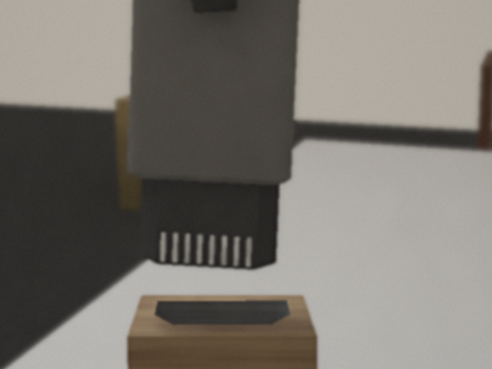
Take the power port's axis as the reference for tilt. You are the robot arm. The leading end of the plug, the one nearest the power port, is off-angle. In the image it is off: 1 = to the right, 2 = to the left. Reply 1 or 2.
2

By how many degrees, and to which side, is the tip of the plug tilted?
2° to the left

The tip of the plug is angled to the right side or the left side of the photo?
It is angled to the left side.

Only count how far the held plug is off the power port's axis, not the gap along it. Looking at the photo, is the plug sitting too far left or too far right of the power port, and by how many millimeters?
Too far left, 2 mm

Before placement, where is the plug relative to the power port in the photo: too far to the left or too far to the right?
It's too far to the left.

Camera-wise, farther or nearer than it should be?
Nearer
